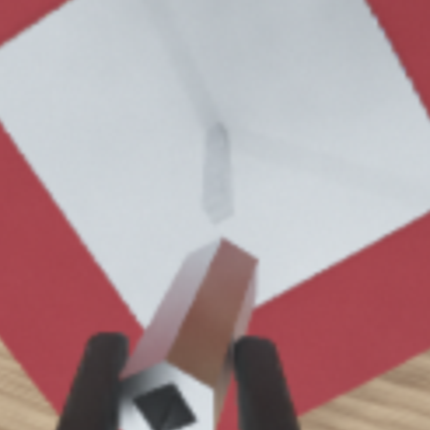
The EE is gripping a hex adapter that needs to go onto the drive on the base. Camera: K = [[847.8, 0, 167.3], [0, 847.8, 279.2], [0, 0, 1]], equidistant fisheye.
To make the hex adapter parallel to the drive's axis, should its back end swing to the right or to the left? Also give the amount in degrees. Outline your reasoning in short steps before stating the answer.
Leading end at (222, 274)
30 mm back along its center line: (190, 349)
If it were straight, that would be at (223, 351)
The difference has a component of 32.8 px to the left
At about 6.7 px/mm, that's 32.8 / 6.7 = 4.9 mm
Its back end leans asin(4.9 / 30) = 9° that way, so its leading end points to the right
=> 9 deg right
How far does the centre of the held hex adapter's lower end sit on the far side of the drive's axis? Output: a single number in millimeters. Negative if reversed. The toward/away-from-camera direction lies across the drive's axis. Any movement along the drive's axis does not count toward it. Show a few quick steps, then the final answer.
Leading end at (222, 274), drive at (218, 209)
Gap along the axis ≈ 56.5 mm
Pushed straight on, it lands at (220, 186)
Its miss has a component of 23.1 px nearer to the camera
Scale that way ≈ 3.9 px/mm
Offset = 23.1 / 3.9 = 5.9 mm
=> -5.9
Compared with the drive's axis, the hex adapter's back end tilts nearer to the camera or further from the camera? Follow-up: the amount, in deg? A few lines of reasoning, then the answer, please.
Leading end at (222, 274)
30 mm back along its center line: (190, 349)
If it were straight, that would be at (223, 351)
The difference has a component of 1.0 px nearer to the camera
At about 5.94 px/mm, that's 1.0 / 5.94 = 0.2 mm
Its back end leans asin(0.2 / 30) = 0° that way
=> 0 deg
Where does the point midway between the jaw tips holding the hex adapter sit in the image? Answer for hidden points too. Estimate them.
(181, 348)
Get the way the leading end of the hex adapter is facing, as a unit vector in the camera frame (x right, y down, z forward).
[0.21, -0.38, 0.90]
